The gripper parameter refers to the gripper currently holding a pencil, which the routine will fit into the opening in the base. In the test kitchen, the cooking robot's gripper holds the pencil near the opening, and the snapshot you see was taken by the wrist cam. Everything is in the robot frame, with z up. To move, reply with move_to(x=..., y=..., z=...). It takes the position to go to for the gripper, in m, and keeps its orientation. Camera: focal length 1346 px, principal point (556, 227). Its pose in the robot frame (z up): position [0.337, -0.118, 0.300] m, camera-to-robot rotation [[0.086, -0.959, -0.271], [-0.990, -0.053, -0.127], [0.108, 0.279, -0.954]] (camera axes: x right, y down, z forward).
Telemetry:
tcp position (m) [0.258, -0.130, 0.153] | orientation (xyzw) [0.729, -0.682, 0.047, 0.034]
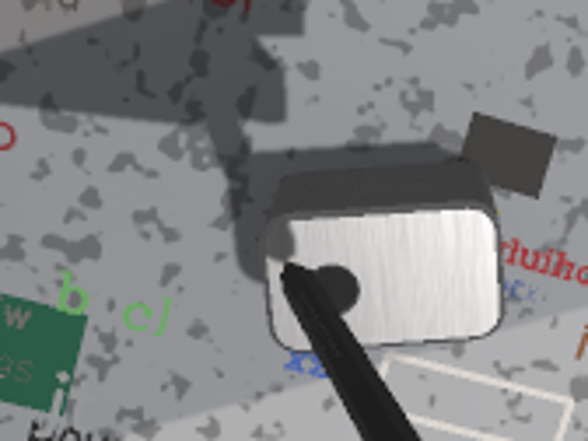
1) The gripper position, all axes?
[0.258, -0.130, 0.153]
